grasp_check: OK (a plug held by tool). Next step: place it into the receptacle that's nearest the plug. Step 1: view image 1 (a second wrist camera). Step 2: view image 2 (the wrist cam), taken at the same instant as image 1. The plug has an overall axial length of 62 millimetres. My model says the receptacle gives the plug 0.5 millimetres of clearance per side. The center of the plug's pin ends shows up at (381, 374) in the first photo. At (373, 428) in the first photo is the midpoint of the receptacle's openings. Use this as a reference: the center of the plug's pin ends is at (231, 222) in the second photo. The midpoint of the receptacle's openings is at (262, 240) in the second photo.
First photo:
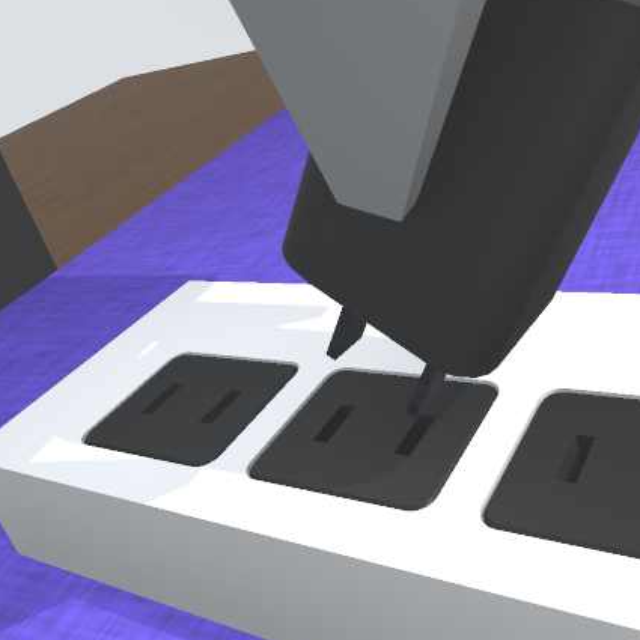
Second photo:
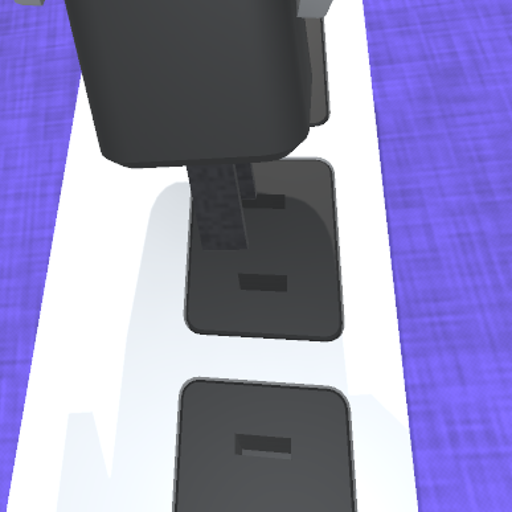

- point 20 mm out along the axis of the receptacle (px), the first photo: (325, 297)
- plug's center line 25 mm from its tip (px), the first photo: (442, 224)
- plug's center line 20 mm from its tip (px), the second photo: (209, 99)
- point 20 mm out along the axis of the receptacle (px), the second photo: (256, 184)
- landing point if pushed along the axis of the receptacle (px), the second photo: (234, 235)
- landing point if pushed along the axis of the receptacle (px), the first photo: (393, 407)

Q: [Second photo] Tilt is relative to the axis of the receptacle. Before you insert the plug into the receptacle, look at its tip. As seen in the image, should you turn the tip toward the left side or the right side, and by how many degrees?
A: The left side, 1.8 degrees

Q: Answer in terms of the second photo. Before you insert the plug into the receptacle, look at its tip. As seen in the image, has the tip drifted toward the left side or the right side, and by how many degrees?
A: The right side, 1.8 degrees

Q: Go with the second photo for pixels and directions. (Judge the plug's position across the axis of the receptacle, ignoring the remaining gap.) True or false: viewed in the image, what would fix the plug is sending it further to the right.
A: True

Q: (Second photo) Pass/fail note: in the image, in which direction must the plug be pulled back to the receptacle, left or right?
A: Right

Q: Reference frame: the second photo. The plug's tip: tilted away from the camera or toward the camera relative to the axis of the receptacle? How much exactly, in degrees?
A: 34.7° toward

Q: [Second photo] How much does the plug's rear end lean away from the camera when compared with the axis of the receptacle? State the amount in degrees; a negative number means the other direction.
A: 34.7

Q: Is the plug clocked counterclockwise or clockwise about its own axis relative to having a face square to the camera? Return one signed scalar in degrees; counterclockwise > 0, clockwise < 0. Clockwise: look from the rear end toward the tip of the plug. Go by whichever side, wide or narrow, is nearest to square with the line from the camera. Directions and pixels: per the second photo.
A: -13.0

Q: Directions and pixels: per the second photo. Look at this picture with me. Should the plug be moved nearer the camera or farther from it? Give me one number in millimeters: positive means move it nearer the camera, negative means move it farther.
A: +1.2 mm

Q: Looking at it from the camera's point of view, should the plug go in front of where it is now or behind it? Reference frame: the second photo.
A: front

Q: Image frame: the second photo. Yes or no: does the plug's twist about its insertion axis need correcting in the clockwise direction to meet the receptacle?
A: No

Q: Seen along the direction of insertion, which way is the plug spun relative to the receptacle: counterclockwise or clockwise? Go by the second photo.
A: It's spun clockwise.
